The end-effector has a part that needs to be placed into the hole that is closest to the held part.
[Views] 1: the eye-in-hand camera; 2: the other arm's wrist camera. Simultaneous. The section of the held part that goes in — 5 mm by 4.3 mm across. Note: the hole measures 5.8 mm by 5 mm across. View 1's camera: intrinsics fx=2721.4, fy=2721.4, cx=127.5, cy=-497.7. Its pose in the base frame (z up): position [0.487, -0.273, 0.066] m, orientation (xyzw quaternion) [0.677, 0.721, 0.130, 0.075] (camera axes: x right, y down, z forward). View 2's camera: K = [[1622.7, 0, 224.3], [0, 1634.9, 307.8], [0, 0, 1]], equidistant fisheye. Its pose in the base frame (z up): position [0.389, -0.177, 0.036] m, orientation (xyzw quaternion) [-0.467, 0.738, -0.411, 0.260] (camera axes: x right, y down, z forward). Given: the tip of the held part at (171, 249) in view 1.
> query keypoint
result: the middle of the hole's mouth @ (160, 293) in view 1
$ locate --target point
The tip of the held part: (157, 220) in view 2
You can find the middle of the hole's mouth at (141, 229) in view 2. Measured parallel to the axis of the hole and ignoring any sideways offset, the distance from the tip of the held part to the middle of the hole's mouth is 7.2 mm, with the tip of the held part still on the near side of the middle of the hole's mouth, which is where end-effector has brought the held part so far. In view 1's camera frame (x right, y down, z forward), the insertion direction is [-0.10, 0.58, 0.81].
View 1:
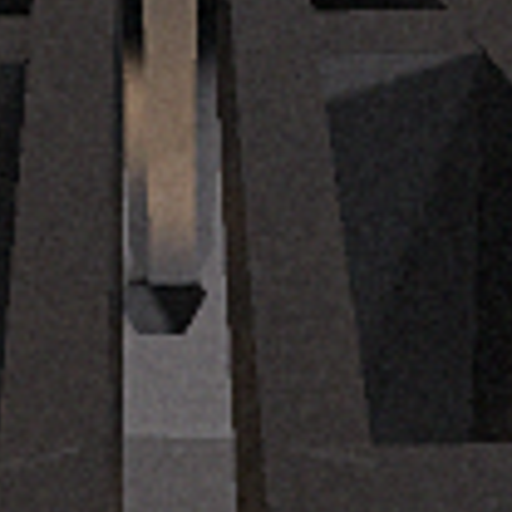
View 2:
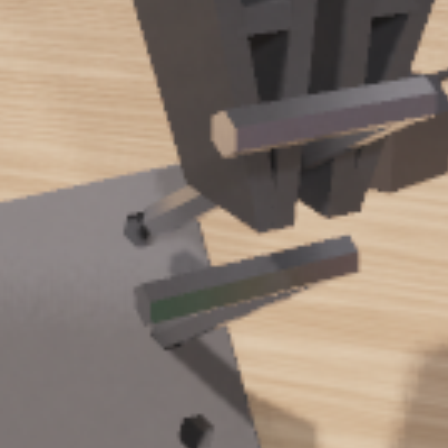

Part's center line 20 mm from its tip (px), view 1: (170, 106)
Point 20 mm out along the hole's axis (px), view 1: (199, 168)
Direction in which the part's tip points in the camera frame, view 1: [0.02, 0.60, 0.80]
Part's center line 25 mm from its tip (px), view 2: (237, 181)
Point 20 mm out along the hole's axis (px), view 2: (185, 200)
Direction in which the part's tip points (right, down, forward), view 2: [-0.45, 0.15, 0.88]
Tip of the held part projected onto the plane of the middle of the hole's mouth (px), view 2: (142, 230)
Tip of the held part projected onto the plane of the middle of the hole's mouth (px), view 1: (158, 291)
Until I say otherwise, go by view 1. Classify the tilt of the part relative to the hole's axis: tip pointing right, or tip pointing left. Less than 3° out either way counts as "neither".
Right
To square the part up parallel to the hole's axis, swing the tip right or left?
Left
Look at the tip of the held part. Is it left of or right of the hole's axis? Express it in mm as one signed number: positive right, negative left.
-0.1
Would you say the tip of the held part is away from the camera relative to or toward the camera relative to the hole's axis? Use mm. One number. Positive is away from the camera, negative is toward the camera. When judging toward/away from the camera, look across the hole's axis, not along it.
0.1
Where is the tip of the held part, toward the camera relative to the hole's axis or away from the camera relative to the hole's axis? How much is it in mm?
0.1 mm away
